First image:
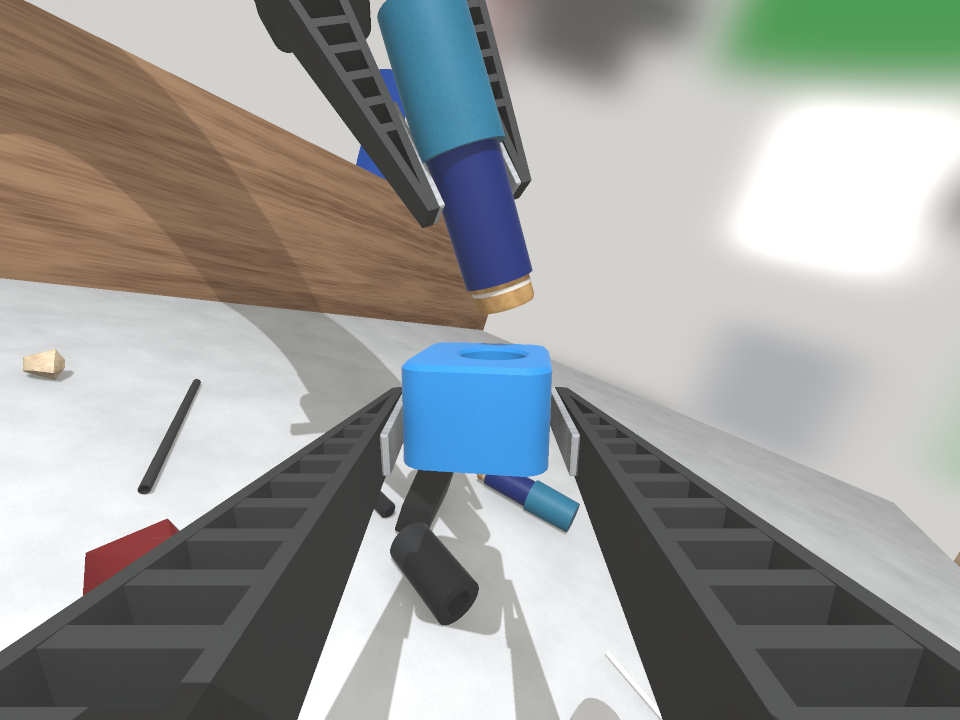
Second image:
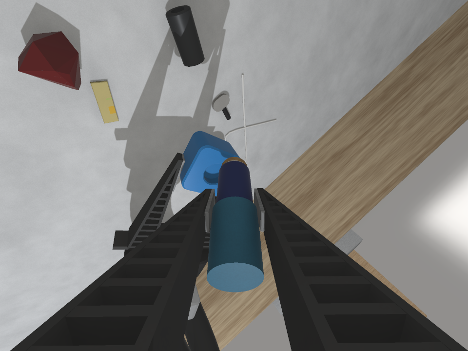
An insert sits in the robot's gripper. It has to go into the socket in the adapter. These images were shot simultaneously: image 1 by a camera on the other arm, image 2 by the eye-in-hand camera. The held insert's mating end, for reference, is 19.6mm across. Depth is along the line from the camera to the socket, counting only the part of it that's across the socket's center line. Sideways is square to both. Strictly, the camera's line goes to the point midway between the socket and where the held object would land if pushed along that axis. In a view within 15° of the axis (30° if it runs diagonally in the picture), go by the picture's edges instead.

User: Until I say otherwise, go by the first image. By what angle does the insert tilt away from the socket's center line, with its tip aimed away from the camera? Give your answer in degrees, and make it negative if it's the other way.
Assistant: +9
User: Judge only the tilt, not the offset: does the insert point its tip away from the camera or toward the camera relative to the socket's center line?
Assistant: away
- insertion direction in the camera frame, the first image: [-0.01, 0.98, 0.18]
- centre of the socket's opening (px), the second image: (215, 174)
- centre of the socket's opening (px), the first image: (492, 353)
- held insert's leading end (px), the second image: (234, 167)
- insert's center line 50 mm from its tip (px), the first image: (460, 145)
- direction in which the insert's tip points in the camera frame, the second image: [0.00, -0.59, 0.81]
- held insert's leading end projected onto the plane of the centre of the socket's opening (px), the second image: (228, 158)
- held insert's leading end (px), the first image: (506, 304)
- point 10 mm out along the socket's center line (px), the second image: (219, 181)
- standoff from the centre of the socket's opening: 13.6 mm
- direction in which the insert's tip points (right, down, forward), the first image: [0.29, 0.91, 0.30]
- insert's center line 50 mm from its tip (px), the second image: (234, 216)
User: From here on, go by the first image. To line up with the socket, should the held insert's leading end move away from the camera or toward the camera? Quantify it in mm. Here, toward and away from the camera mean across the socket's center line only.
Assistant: toward, 17.3 mm
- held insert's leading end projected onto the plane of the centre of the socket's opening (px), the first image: (505, 344)
